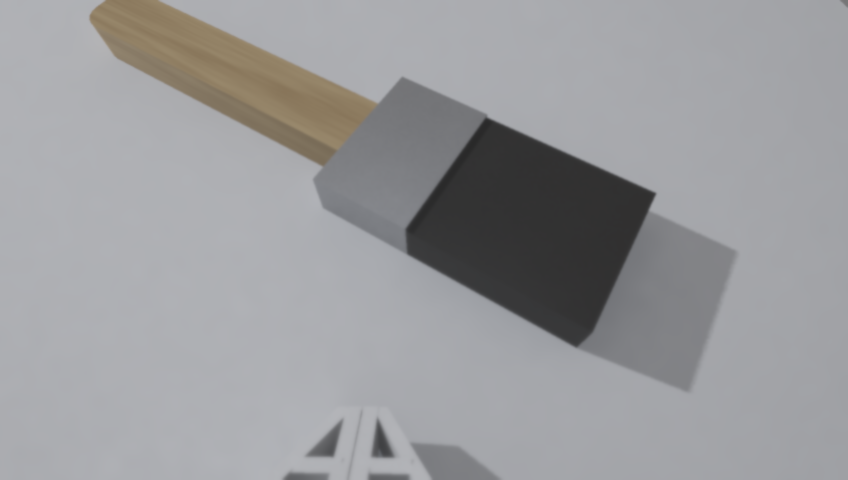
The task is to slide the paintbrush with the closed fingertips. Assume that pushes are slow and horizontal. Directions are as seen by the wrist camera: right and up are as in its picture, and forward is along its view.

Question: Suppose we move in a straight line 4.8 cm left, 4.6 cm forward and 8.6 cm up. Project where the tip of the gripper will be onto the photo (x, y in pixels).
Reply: (221, 71)

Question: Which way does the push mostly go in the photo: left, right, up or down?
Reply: up

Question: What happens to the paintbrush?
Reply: It slides, and turns clockwise by about 10° (seen from above).
